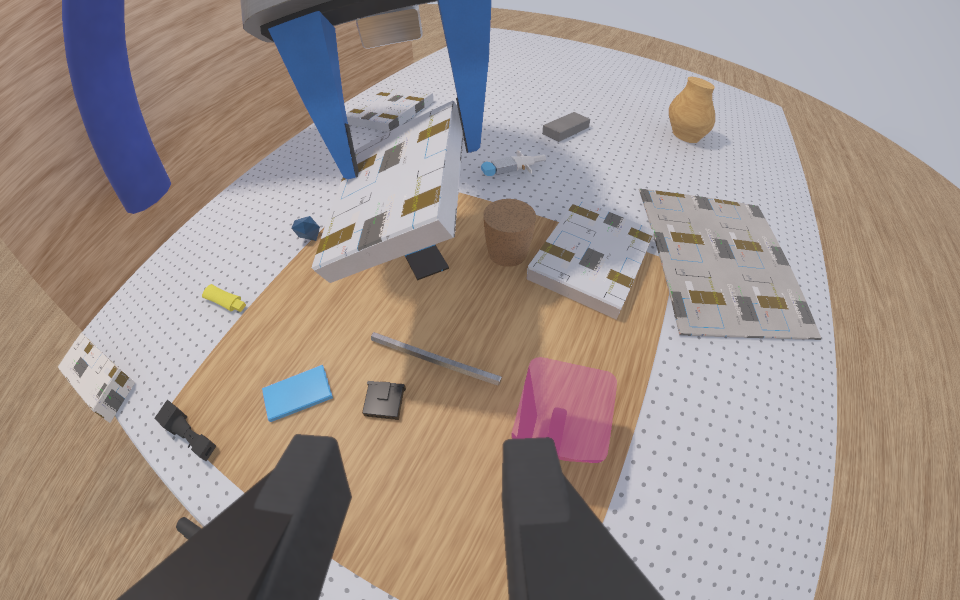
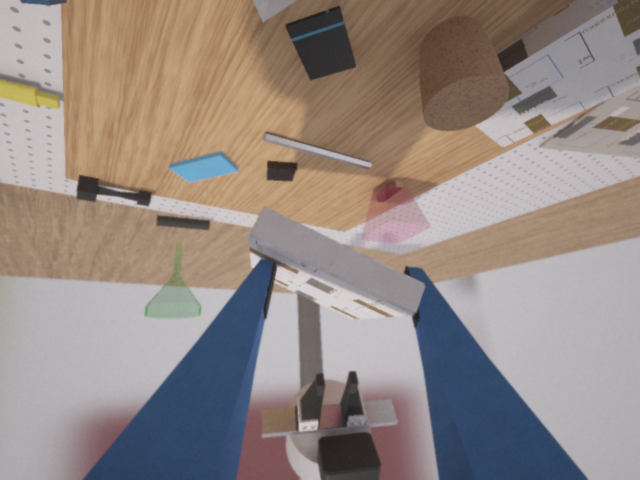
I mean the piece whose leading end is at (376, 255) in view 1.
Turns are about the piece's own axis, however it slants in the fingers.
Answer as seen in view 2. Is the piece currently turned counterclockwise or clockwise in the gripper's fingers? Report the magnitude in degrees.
clockwise, 20.9°
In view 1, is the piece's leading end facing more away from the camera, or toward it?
toward
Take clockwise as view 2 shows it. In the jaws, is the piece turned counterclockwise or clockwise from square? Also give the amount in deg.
clockwise, 20.9°
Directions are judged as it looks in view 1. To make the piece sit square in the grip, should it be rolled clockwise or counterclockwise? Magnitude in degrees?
clockwise, 20.9°
